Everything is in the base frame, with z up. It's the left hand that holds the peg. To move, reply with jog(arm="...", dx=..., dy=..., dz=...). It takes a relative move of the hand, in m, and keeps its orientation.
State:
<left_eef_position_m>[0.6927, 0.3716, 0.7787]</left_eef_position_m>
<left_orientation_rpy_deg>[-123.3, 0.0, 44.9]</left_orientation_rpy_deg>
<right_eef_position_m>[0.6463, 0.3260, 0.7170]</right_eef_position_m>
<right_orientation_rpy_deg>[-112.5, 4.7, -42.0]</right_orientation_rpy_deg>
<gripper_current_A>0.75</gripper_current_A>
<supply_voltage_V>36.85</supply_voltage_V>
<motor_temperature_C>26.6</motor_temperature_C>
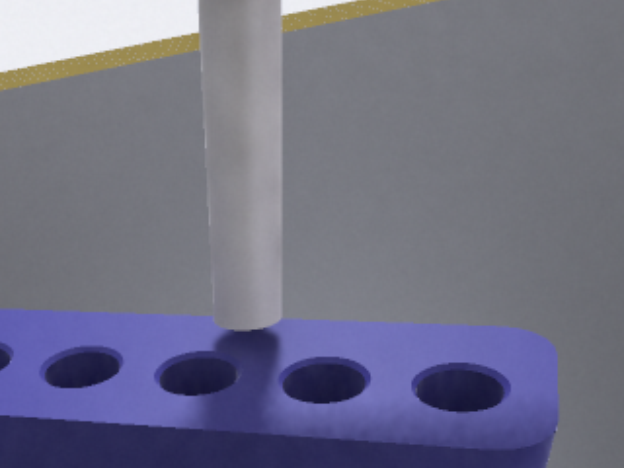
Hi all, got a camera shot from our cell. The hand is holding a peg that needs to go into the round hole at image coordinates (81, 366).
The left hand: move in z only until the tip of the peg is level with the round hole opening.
jog(arm="left", dx=0.0000, dy=0.0000, dz=-0.0030)
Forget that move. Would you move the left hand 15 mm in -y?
jog(arm="left", dx=0.0000, dy=-0.0150, dz=0.0000)
